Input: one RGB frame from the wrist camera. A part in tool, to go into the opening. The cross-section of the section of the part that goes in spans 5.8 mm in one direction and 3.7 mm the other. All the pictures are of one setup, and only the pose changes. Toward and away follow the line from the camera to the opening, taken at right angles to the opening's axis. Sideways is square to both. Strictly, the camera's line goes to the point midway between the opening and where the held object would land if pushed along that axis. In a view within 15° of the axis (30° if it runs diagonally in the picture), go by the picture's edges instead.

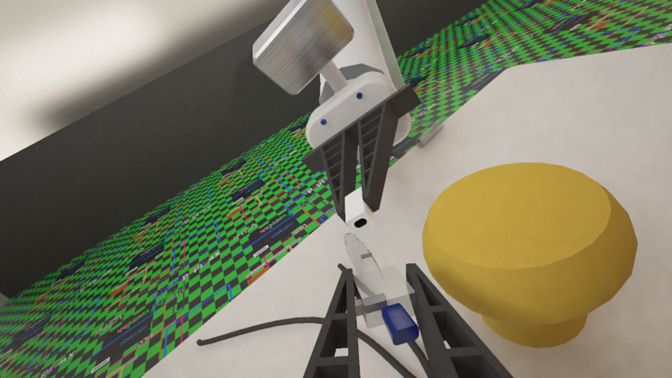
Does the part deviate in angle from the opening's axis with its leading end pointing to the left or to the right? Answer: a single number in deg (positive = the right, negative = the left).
-14

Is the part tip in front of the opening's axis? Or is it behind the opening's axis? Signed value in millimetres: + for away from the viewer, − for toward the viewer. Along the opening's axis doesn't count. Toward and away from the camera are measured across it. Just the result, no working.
4.1

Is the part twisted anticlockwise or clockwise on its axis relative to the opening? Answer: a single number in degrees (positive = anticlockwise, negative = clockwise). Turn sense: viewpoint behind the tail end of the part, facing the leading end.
-31

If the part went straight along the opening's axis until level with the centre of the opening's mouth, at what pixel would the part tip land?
[348, 230]

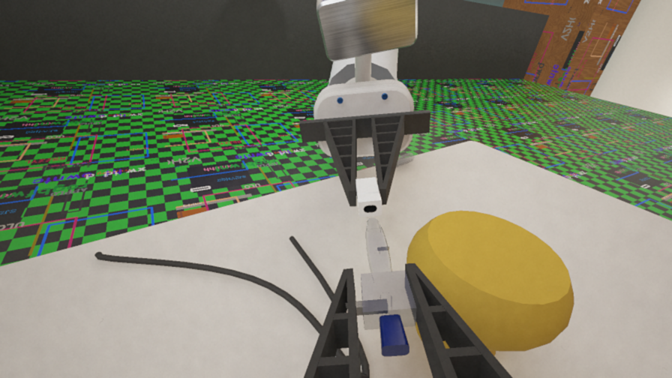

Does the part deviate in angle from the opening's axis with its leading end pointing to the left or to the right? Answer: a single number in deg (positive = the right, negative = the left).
0

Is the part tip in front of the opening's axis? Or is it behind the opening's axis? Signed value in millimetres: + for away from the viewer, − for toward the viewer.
0.0

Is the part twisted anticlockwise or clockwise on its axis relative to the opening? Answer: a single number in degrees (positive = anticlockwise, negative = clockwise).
0

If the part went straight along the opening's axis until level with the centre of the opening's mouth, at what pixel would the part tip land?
[370, 208]

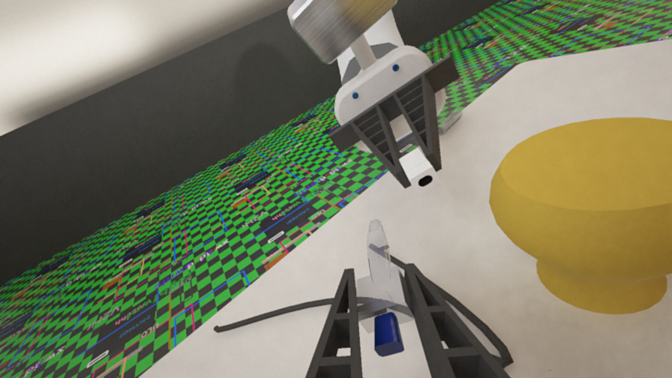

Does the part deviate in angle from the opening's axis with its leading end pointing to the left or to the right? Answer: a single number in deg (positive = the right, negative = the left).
4

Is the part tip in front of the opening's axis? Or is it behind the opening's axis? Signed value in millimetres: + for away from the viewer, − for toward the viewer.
10.3

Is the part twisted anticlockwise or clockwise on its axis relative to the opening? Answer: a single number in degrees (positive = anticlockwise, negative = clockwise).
-7

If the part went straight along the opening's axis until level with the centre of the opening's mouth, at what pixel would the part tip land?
[374, 220]

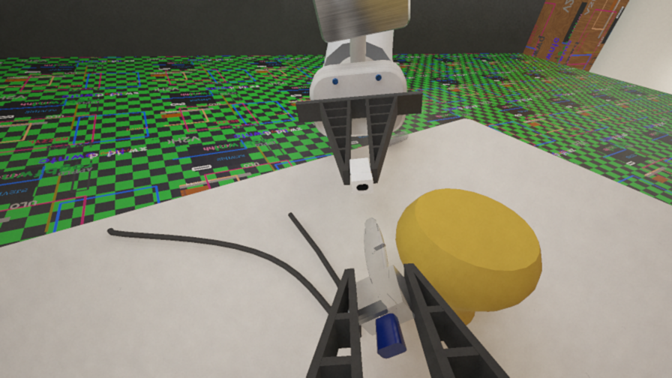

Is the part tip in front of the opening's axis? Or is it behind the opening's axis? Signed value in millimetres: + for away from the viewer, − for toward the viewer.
0.4

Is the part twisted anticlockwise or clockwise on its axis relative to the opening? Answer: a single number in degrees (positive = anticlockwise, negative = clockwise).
29

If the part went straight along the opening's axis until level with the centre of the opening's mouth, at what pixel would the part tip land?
[364, 187]

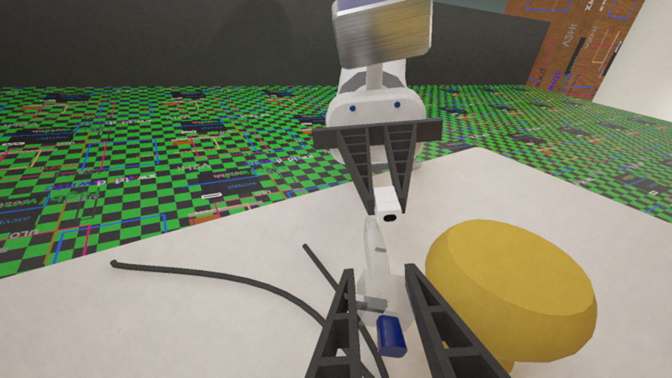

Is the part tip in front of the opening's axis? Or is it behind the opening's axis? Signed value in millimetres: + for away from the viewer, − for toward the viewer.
-6.8

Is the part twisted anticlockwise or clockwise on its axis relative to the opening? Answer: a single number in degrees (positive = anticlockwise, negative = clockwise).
-22

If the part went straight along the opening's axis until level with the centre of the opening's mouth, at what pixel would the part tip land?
[368, 210]

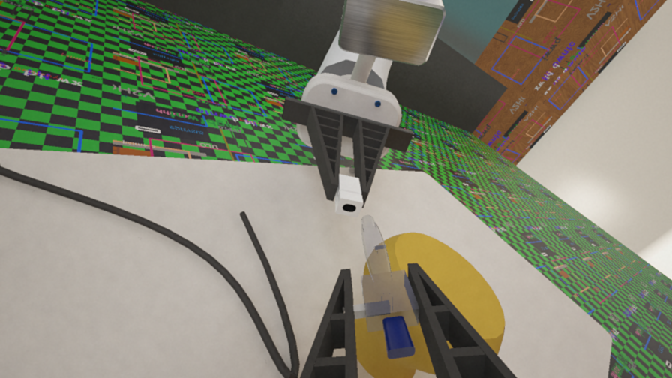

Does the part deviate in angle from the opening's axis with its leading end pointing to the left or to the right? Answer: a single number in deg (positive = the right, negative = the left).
-3

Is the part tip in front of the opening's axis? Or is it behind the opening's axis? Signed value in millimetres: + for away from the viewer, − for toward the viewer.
2.4

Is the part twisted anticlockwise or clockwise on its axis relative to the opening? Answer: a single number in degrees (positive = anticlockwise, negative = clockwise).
21

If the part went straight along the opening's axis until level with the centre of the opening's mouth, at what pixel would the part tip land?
[365, 209]

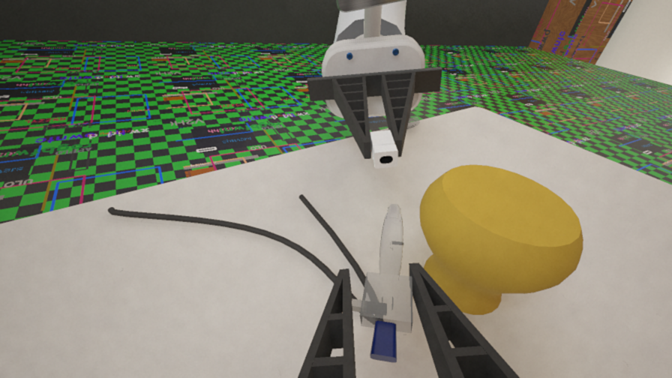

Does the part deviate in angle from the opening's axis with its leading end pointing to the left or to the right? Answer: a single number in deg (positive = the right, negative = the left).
14

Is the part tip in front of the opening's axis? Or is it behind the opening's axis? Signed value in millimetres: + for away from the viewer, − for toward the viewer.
8.7

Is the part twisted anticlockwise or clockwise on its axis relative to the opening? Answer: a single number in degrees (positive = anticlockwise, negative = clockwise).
0

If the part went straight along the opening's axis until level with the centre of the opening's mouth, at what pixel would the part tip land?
[386, 174]

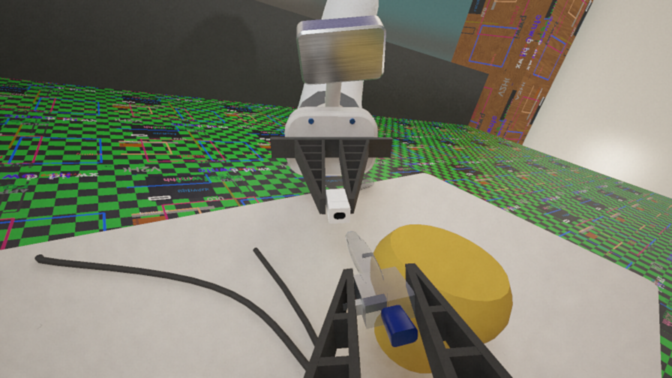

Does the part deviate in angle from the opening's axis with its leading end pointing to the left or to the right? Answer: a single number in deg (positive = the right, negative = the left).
-7

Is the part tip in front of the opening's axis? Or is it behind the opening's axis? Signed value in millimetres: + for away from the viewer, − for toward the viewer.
-0.4

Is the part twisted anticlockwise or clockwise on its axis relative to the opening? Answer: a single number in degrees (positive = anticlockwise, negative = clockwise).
5

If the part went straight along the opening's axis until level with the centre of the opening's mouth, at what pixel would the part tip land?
[345, 213]
